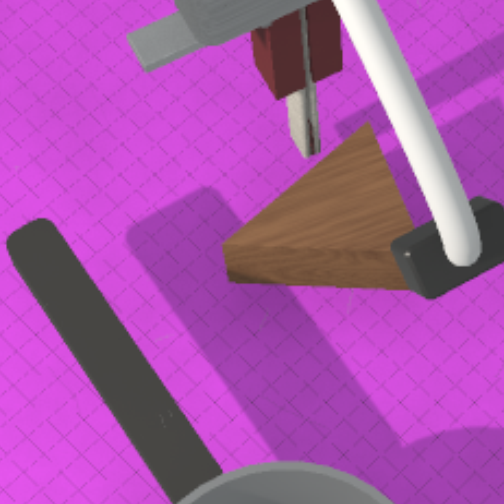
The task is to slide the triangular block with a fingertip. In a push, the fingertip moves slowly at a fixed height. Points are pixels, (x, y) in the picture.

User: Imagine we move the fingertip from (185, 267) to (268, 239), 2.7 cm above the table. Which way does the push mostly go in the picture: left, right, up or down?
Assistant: right

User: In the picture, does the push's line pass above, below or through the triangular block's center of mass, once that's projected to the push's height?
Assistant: Through it

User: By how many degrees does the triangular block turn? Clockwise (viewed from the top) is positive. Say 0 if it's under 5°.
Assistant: 0
